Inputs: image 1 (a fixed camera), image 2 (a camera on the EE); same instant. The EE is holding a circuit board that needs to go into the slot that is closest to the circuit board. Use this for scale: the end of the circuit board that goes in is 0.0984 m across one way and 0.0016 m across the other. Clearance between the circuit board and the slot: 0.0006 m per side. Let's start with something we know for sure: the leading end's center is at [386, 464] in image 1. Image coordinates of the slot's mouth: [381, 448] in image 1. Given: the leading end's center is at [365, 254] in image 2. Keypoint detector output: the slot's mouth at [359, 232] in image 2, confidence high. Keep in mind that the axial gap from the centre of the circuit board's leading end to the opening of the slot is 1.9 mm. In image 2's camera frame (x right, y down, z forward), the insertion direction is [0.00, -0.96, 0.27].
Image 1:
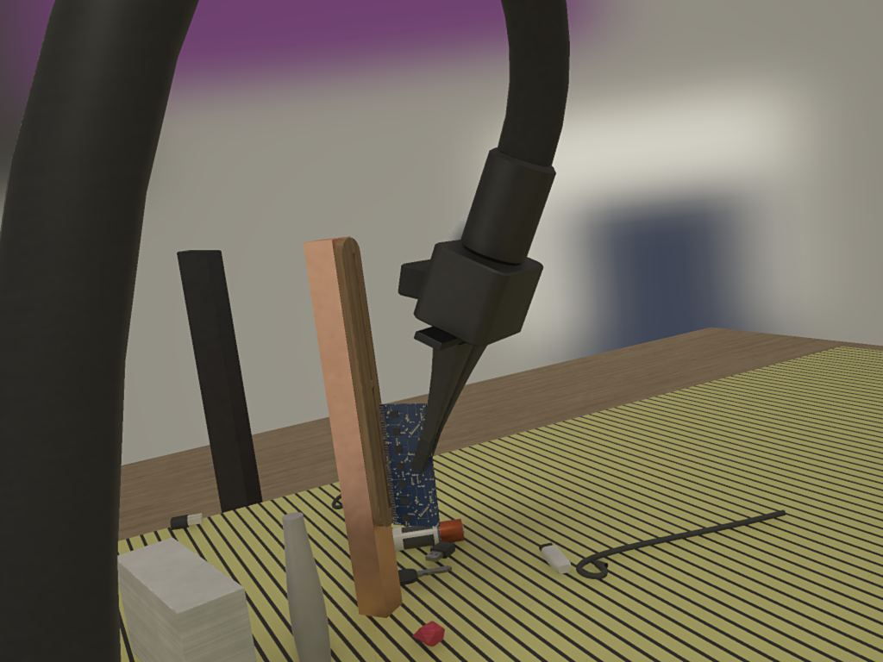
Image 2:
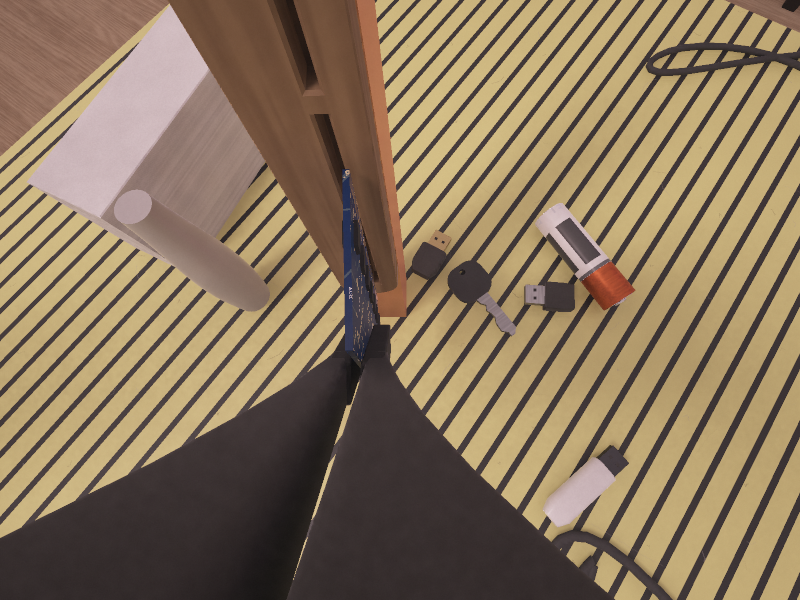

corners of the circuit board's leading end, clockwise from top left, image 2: [343, 175], [350, 175], [377, 295], [373, 295]
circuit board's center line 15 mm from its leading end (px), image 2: [367, 296]
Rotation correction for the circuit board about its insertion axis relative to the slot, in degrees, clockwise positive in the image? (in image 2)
-2
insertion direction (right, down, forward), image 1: [-0.88, 0.04, 0.47]
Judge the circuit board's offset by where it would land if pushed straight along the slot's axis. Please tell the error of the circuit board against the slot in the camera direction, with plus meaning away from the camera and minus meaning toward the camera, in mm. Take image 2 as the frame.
+13.2 mm
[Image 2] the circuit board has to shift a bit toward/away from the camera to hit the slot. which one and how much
toward, 13.2 mm
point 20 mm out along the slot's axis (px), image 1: [403, 449]
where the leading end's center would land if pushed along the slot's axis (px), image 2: [366, 249]
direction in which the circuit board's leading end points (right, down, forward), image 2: [-0.06, -0.96, 0.27]
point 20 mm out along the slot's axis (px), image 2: [357, 293]
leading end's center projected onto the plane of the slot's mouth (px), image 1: [384, 464]
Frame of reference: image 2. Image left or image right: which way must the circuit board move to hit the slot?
Image left
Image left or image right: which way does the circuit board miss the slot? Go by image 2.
Image right
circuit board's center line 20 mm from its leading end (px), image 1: [408, 465]
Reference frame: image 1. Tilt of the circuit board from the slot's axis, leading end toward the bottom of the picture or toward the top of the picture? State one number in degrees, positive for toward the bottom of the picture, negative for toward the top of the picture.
1
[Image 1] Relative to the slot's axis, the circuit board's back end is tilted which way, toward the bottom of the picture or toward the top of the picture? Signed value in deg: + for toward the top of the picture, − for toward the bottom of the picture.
1
